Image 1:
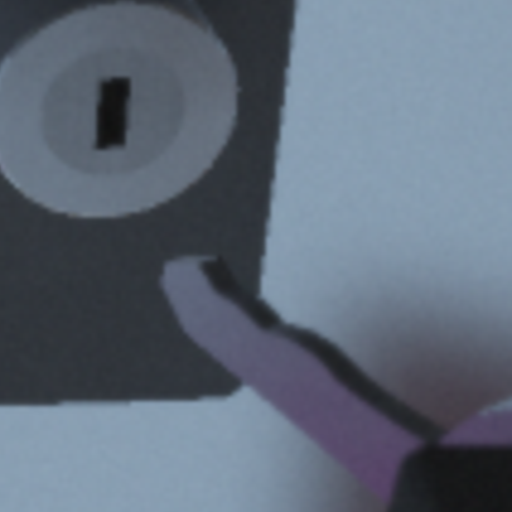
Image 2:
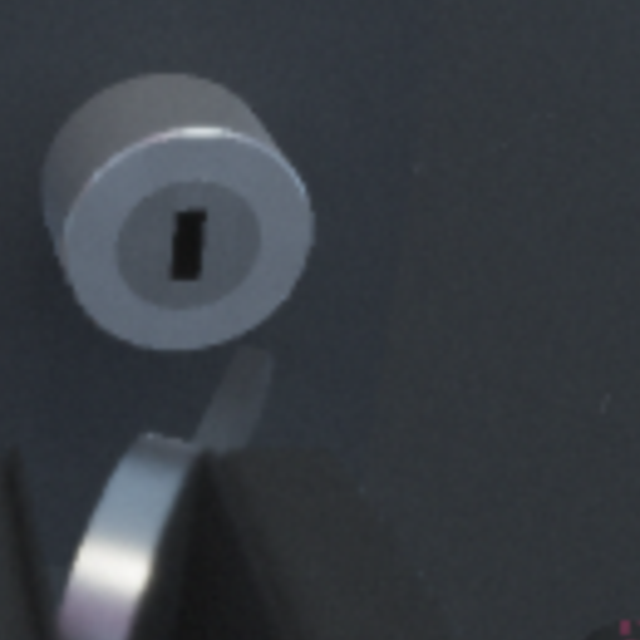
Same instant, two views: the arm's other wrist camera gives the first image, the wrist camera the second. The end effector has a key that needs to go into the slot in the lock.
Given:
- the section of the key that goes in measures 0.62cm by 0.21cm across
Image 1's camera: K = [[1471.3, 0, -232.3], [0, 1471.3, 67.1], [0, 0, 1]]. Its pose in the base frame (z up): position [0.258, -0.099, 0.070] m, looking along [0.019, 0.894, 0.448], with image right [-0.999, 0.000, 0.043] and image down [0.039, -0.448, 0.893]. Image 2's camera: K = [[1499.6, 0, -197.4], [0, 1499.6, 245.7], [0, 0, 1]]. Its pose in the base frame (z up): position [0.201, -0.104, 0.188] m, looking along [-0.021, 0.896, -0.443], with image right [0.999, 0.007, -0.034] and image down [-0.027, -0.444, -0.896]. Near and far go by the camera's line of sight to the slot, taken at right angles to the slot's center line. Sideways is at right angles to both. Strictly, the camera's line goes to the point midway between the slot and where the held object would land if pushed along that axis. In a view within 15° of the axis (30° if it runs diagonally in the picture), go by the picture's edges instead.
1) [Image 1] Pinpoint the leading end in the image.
(174, 270)
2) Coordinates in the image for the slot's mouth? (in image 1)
(112, 113)
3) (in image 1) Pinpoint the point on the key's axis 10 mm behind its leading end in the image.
(274, 349)
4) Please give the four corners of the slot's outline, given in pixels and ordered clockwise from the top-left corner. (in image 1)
(99, 78), (130, 77), (125, 147), (94, 148)
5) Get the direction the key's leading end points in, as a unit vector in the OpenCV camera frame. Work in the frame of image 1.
[-0.44, -0.42, 0.79]
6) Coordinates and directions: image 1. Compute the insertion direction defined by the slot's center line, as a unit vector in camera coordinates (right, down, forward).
[0.00, -0.45, 0.89]
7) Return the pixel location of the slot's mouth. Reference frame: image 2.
(187, 246)
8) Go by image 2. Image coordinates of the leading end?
(256, 368)
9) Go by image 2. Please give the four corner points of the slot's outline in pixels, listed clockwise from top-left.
(175, 210), (206, 209), (199, 280), (169, 281)
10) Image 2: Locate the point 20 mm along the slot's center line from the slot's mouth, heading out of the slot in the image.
(248, 367)
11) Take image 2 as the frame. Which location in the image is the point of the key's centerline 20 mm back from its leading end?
(191, 513)
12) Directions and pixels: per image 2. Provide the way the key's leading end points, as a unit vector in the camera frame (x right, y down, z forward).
[0.45, -0.38, 0.81]
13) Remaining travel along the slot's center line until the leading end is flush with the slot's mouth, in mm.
21.8 mm
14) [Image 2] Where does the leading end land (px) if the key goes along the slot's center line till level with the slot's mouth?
(188, 235)
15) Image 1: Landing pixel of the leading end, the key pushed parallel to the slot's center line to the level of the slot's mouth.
(111, 123)
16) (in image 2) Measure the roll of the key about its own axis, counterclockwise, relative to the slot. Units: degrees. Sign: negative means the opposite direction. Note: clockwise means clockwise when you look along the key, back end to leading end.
-2
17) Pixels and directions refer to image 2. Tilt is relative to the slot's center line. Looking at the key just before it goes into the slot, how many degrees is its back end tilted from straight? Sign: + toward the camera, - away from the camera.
+15°
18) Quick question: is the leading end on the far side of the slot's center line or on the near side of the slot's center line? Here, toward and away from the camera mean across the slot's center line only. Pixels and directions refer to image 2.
near side
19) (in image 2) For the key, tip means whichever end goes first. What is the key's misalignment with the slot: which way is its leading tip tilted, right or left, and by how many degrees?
Right, 22 degrees
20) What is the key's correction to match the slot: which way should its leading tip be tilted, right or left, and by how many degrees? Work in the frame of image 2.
Left, 22 degrees
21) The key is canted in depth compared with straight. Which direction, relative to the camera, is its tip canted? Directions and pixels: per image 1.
Toward the camera
